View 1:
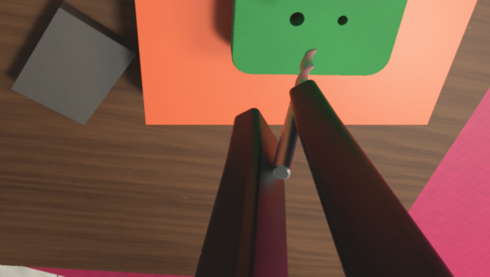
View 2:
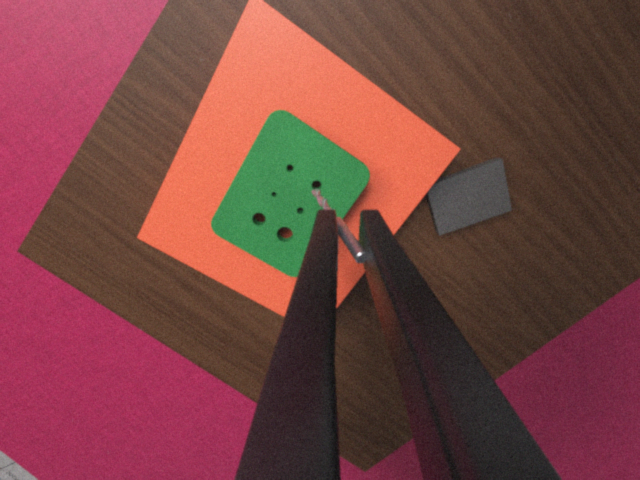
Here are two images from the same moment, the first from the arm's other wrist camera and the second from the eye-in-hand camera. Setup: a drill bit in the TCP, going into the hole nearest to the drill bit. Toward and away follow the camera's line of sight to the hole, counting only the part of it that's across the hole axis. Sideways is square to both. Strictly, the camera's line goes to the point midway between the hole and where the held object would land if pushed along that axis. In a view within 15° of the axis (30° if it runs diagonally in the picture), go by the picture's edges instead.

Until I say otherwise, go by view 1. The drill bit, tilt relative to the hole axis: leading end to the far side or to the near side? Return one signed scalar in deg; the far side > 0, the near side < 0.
+8
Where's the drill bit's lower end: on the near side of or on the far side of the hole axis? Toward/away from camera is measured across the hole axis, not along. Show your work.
Leading end at (310, 52), hole at (297, 19)
Gap along the axis ≈ 21.2 mm
Pushed straight in, it lands at (298, 22)
Its miss has a component of 4.0 px to the far side
Scale that way ≈ 2.59 px/mm
Offset = 4.0 / 2.59 = 1.5 mm
Answer: Far side
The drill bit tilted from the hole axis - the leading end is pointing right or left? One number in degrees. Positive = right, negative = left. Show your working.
Leading end at (310, 52)
50 mm back along its center line: (285, 152)
If it were straight, that would be at (353, 158)
The difference has a component of 59.7 px left
At about 4.37 px/mm, that's 59.7 / 4.37 = 13.7 mm
Its rear end leans asin(13.7 / 50) = 16° that way, so its leading end points right
Answer: +16
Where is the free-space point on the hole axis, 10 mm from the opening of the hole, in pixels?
(302, 32)
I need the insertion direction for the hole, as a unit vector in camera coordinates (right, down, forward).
[-0.09, -0.63, 0.77]
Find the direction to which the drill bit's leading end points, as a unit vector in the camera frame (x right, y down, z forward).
[0.22, -0.61, 0.76]
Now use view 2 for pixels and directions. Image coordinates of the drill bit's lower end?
(316, 191)
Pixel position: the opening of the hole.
(316, 185)
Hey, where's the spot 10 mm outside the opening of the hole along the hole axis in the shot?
(316, 189)
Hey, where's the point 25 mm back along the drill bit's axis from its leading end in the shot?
(331, 214)
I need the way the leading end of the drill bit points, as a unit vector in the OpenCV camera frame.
[-0.26, -0.49, 0.83]
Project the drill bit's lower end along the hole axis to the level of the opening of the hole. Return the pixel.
(316, 182)
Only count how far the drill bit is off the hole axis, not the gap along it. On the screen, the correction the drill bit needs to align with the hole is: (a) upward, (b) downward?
(b) downward
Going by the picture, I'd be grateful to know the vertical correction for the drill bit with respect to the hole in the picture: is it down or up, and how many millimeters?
Down, 1.5 mm
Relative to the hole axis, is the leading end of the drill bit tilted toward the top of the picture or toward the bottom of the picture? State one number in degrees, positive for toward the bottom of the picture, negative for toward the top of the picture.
-9
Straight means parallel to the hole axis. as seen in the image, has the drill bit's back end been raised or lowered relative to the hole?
it's been lowered.
